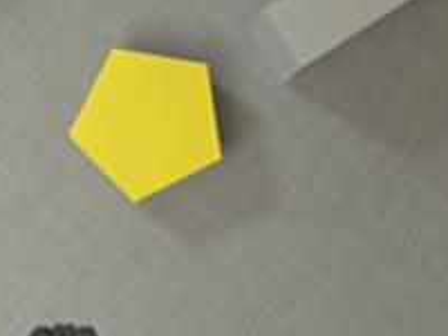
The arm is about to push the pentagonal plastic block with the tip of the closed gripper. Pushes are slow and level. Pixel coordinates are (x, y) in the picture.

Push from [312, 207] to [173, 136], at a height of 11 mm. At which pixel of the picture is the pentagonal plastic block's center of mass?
[148, 124]

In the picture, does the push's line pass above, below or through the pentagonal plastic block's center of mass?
Through it

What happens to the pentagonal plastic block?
It slides along with almost no turn.
